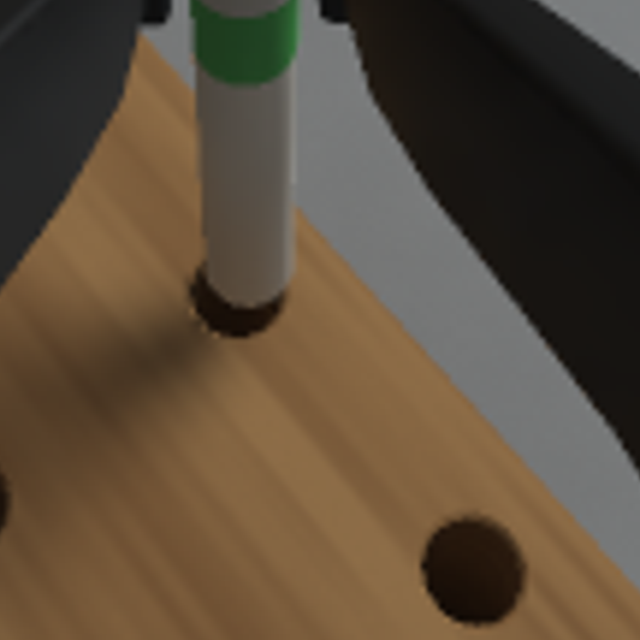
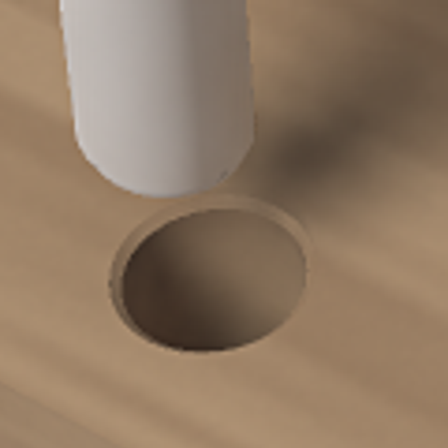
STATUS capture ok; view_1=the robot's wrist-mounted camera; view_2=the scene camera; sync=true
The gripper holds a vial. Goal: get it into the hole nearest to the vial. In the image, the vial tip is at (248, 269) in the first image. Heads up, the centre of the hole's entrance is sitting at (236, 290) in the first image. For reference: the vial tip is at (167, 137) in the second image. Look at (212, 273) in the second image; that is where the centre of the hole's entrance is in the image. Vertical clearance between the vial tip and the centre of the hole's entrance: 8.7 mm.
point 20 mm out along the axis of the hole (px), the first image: (259, 197)
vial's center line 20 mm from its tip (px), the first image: (247, 163)
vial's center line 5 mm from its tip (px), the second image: (160, 70)
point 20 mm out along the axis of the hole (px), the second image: (135, 9)
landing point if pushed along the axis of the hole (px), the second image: (199, 248)
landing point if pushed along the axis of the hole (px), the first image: (239, 307)
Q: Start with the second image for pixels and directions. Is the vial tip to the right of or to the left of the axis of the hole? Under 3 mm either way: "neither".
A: neither
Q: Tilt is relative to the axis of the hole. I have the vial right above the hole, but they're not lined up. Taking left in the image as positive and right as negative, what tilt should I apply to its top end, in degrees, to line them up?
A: 7°
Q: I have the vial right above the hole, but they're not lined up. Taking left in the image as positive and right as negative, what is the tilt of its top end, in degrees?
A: -7°
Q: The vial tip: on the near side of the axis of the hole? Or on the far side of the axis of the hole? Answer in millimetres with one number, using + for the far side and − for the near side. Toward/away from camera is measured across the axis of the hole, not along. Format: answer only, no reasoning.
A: 1.9
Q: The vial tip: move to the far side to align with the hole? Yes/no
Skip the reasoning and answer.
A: no
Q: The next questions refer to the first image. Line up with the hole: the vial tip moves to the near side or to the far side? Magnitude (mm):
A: 1.8 mm to the far side
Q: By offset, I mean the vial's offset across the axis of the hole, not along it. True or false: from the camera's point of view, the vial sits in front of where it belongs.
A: True
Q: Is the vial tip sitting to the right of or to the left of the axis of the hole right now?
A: right
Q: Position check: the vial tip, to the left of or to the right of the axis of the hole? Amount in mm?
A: 0.7 mm right
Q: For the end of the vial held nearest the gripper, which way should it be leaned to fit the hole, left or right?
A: right
